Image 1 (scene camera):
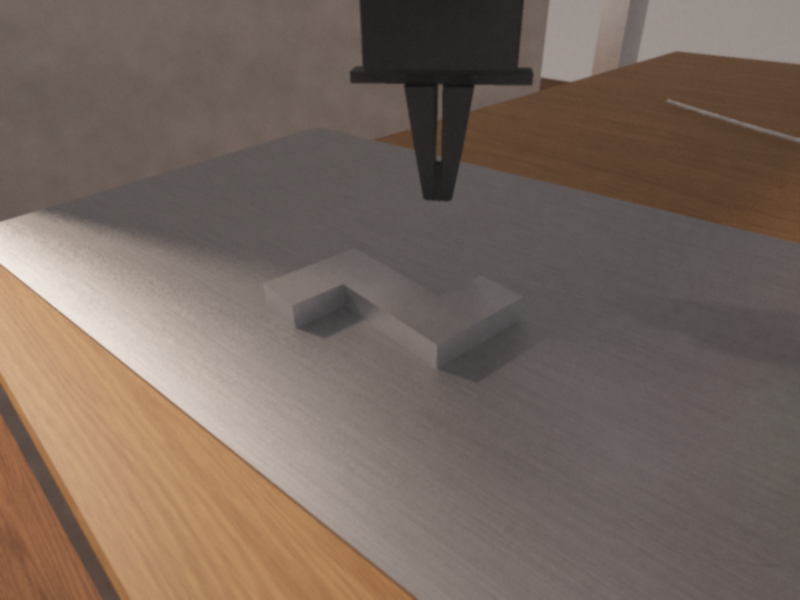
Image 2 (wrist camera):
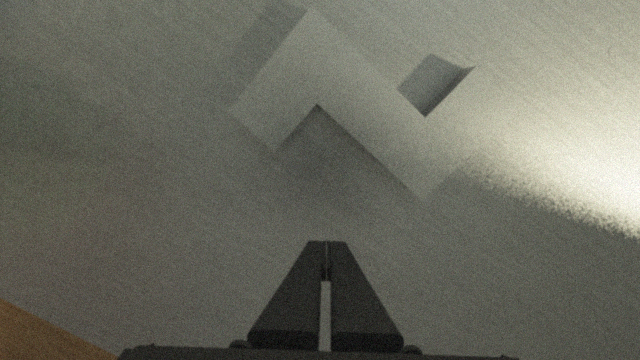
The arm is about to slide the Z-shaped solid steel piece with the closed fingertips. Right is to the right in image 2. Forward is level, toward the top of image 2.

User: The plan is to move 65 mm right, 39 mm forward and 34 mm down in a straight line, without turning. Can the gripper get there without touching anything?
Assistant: No
